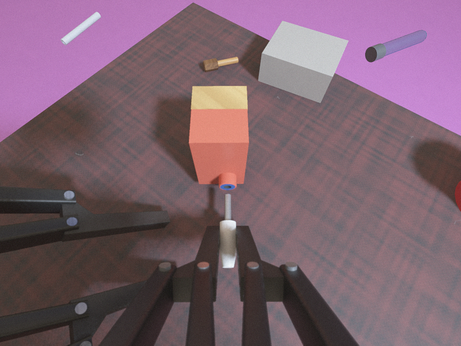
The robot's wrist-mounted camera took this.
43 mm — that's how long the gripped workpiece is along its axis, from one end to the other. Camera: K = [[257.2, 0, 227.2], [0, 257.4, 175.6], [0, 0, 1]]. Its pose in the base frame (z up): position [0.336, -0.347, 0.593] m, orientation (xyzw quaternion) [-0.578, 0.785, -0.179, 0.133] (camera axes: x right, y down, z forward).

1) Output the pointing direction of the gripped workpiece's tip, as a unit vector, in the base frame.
[0.96, -0.29, 0.00]
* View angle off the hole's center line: 67°
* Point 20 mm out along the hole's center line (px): [227, 217]
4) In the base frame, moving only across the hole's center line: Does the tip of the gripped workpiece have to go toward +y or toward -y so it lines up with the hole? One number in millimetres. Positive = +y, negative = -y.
0
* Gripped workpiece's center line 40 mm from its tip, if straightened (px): [228, 261]
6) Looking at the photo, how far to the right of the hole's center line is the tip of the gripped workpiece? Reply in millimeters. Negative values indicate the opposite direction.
0
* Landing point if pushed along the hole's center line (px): [227, 187]
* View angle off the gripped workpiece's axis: 69°
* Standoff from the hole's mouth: 5 mm
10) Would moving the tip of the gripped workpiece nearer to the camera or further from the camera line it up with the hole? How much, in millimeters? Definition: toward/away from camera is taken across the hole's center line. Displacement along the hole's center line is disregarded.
0 mm
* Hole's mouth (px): [227, 187]
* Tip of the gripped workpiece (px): [227, 194]
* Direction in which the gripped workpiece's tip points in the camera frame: [-0.01, -0.90, 0.43]
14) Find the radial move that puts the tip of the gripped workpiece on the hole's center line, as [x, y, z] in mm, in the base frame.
[0.0, 0.0, 0.3]
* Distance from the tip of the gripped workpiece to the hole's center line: 0 mm
